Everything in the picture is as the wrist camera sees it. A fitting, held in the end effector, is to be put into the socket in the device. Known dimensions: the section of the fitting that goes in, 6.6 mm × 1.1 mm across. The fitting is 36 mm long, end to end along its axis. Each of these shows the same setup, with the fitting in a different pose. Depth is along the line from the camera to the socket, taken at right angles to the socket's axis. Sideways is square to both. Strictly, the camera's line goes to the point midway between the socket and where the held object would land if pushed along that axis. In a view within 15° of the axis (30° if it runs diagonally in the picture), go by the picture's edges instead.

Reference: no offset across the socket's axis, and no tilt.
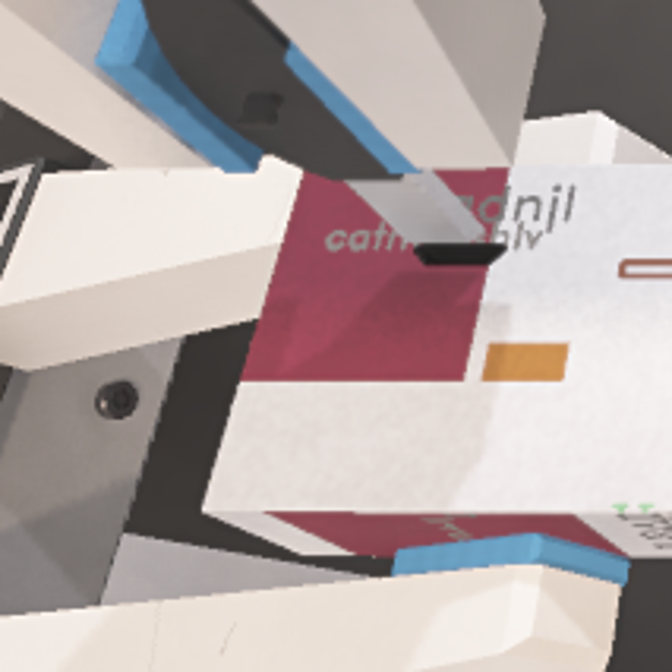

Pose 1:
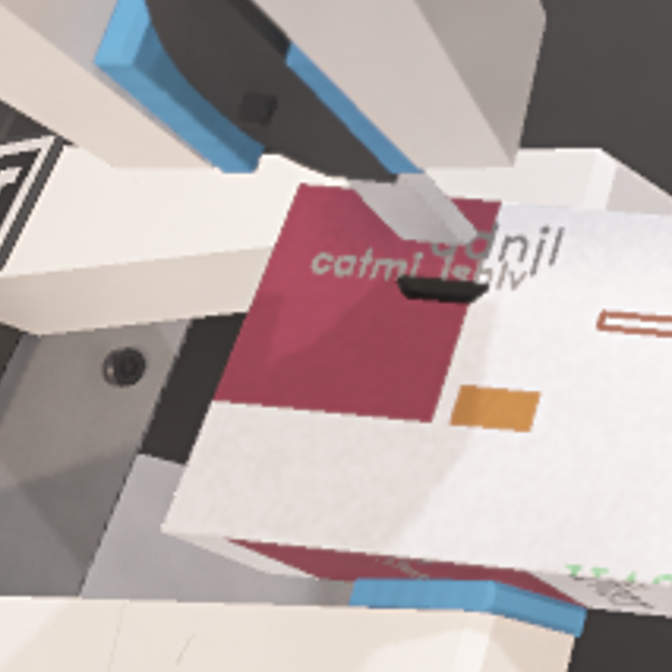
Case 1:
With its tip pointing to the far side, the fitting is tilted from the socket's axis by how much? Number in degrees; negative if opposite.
0

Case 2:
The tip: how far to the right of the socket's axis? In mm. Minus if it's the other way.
2.4

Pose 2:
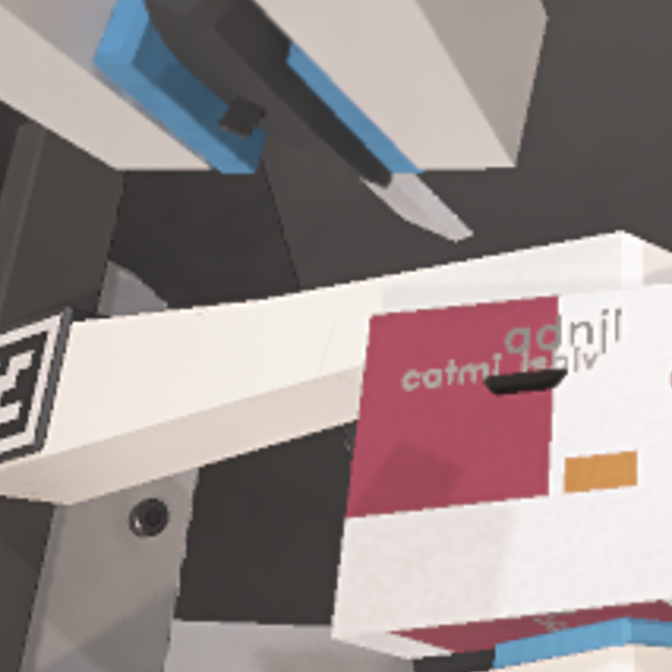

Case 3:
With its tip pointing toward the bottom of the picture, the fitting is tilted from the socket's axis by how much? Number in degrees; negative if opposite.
-2

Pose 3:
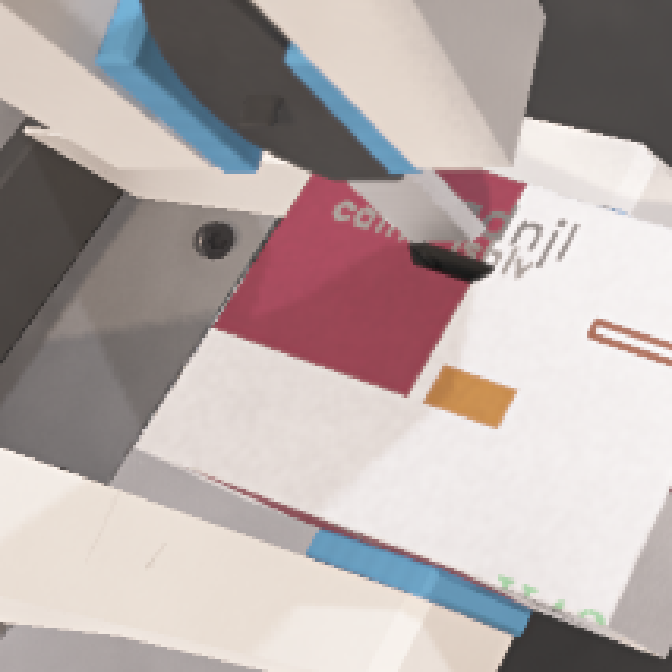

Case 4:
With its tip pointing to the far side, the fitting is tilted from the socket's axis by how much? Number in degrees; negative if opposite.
0

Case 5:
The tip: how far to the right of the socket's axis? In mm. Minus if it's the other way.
1.1

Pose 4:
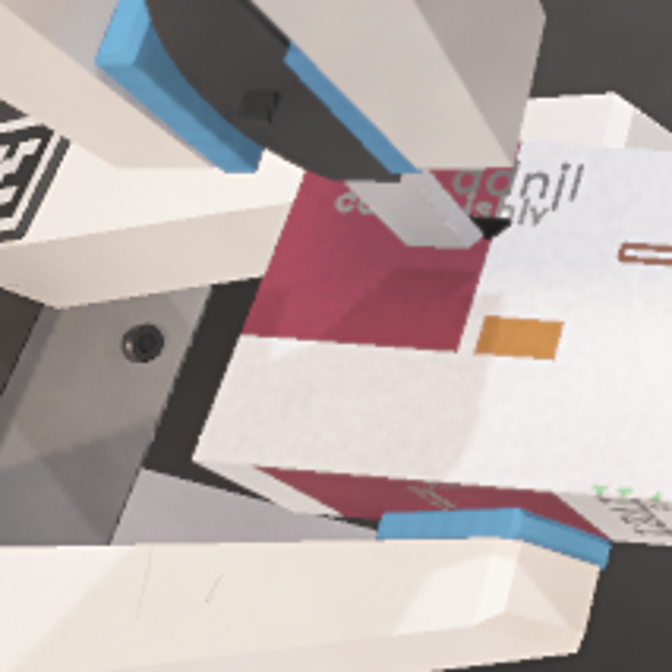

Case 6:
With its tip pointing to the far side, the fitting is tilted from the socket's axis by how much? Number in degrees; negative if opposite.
0

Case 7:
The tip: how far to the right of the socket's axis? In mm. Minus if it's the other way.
-2.0

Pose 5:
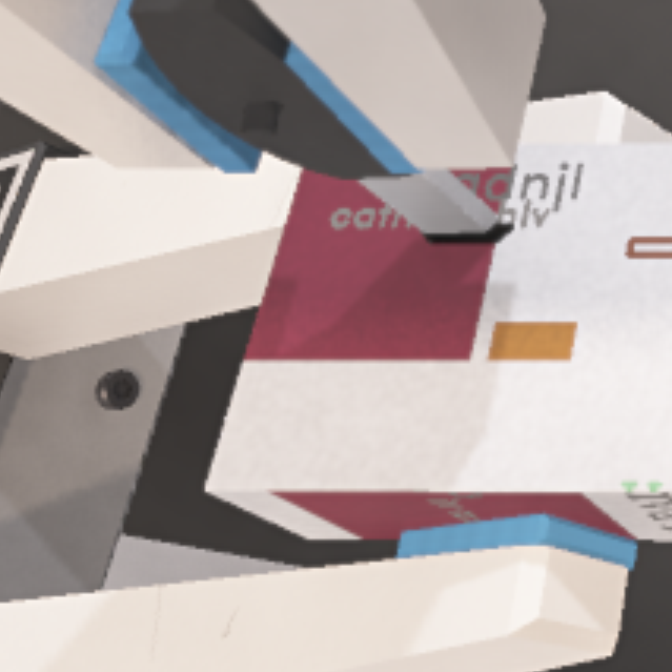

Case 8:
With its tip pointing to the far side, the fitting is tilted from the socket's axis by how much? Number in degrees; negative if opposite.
0

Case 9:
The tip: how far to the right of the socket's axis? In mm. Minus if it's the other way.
-0.1
